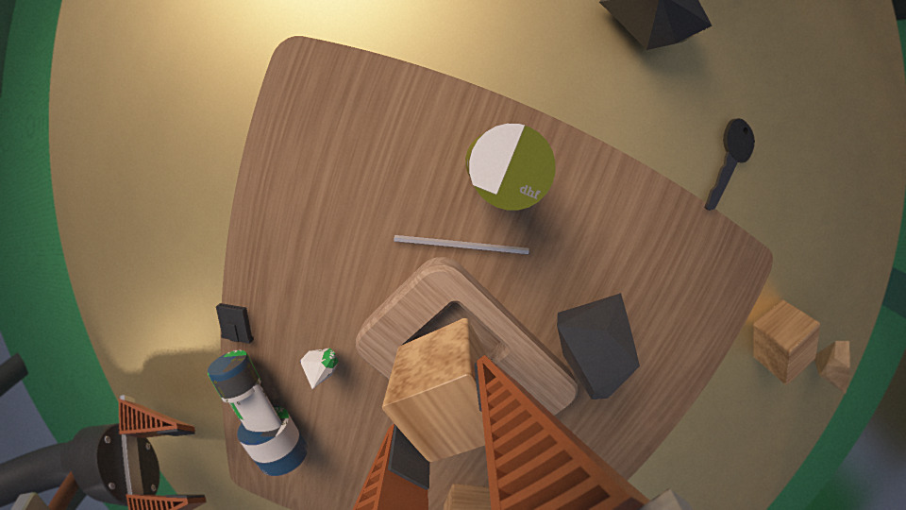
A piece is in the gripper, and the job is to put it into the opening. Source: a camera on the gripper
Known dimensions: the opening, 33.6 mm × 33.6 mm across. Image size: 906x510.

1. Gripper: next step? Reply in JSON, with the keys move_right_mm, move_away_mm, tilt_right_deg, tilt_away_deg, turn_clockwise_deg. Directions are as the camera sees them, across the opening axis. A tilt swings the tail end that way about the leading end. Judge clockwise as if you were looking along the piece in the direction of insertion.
{"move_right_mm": 2.5, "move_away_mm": -0.4, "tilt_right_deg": 0, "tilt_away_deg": 0, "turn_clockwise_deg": -17}
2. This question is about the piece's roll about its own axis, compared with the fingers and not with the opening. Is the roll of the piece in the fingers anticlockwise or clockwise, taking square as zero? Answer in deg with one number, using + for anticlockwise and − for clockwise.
-17
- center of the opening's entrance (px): (455, 350)
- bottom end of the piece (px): (449, 361)
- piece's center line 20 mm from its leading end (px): (448, 391)
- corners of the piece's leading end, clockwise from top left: (396, 347), (466, 316), (499, 374), (434, 400)
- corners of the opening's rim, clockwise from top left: (402, 349), (455, 303), (507, 350), (454, 390)
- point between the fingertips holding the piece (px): (450, 407)
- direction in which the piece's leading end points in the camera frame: [0.01, -0.30, 0.95]
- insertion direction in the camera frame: [0.01, -0.30, 0.95]
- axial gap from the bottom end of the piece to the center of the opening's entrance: 9 mm
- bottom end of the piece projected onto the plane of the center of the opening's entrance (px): (449, 351)
